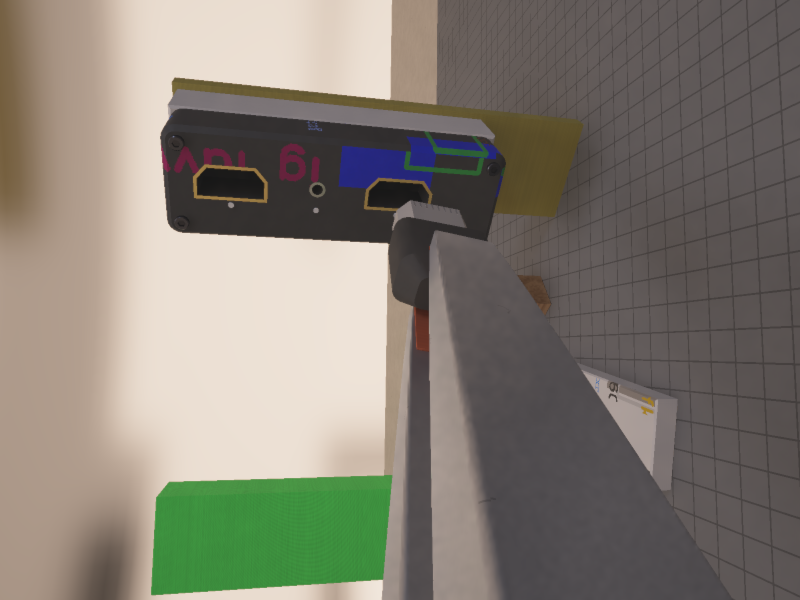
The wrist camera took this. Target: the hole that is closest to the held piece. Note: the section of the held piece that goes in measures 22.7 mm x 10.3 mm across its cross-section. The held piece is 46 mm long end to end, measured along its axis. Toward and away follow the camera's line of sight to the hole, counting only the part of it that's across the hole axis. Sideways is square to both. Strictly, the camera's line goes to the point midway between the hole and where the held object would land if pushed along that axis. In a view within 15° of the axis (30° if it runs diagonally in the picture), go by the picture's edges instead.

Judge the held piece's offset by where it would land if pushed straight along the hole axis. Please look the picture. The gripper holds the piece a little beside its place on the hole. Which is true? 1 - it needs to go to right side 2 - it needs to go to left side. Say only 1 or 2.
2
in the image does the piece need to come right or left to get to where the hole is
left
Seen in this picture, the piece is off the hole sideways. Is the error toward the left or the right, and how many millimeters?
Toward the right, 6.9 mm
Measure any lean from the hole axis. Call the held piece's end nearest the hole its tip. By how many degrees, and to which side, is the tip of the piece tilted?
4° to the right
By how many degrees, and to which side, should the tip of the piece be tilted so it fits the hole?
4° to the left
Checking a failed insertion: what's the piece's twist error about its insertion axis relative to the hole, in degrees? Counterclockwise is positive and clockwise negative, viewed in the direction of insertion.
-6°
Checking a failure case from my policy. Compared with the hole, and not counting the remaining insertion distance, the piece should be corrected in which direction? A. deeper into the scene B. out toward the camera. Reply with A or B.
A
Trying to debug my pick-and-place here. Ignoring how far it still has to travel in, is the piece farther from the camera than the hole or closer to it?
Closer
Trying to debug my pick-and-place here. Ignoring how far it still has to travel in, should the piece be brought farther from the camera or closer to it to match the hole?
Farther
